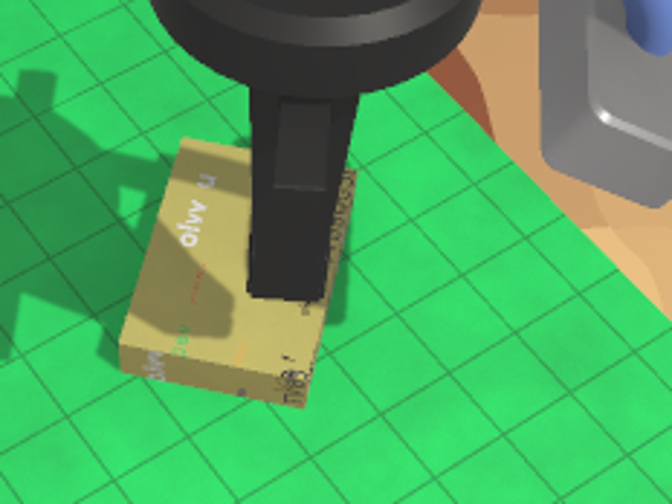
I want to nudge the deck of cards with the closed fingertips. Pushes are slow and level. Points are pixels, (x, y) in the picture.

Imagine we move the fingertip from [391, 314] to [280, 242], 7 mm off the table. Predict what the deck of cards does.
It slides, and turns counterclockwise by about 25° (seen from above).
